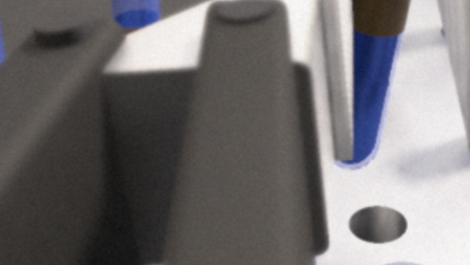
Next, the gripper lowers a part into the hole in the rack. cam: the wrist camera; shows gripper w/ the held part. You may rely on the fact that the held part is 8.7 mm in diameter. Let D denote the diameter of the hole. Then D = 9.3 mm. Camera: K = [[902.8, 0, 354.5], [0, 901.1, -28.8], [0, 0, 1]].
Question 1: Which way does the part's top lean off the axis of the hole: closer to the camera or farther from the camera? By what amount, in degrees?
Closer, 1°
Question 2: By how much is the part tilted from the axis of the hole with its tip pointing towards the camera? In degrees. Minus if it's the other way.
-1
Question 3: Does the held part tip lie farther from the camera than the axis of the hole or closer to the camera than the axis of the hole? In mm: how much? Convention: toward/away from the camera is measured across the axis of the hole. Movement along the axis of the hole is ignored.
Closer, 0.2 mm
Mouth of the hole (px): (378, 224)
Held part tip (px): (346, 163)
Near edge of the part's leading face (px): (346, 171)
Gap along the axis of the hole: 11.2 mm
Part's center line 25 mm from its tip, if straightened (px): (346, 14)
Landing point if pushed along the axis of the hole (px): (346, 224)
